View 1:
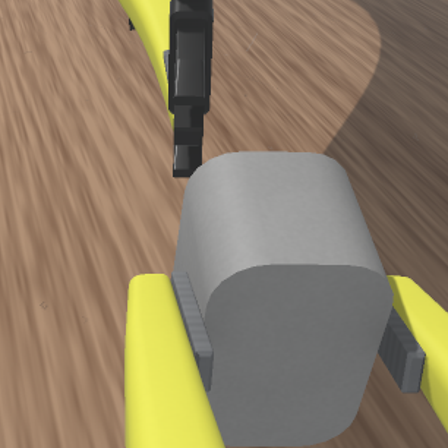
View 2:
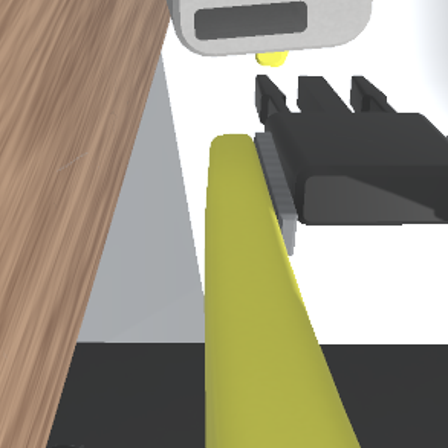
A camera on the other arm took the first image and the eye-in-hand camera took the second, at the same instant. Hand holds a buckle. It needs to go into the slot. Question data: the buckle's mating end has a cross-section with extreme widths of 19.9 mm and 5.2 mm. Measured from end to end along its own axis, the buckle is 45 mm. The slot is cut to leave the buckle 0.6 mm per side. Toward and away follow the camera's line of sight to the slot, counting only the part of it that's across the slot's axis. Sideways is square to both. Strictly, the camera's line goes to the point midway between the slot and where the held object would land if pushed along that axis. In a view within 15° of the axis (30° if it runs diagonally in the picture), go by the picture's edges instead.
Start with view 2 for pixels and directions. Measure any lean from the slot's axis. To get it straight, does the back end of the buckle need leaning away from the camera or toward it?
Away from the camera
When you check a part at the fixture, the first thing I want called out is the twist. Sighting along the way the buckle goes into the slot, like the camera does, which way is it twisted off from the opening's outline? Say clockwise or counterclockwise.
clockwise
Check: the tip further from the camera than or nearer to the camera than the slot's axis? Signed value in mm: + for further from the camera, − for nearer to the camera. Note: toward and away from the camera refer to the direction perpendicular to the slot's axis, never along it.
4
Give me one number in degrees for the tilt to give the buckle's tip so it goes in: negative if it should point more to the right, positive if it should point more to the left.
-4°
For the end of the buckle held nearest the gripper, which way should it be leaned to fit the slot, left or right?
left
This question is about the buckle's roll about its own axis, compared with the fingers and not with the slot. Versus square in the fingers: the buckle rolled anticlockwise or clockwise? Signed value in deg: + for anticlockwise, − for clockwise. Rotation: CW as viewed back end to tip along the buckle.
0
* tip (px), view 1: x=188, y=138
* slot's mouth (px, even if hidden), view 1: x=219, y=261
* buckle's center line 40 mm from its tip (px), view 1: x=191, y=20
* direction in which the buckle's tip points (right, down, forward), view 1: [-0.14, 0.62, -0.78]
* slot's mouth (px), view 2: x=250, y=20
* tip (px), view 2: x=308, y=89
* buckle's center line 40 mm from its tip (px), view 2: x=379, y=184
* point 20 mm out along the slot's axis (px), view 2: x=271, y=65
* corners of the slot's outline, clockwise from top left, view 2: x=193, y=9, x=307, y=0, x=307, y=32, x=194, y=41
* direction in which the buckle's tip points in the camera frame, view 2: [-0.05, -0.25, 0.97]
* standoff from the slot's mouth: 26 mm
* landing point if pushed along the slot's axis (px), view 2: x=278, y=29
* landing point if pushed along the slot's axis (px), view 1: x=209, y=238
